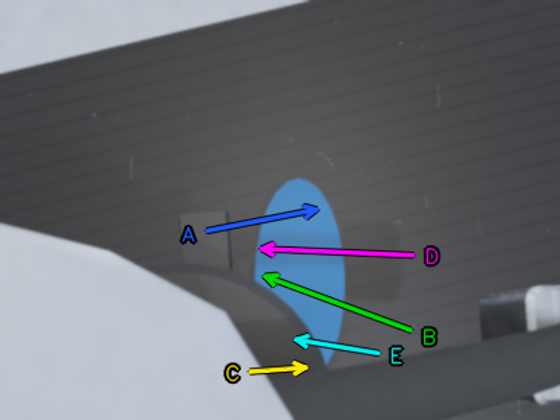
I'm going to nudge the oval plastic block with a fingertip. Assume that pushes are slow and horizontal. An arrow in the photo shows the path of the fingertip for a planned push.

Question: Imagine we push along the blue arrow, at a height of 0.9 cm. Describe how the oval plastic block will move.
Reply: It slides, and turns clockwise by about 30° (seen from above).

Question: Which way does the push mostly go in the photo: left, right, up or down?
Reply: right
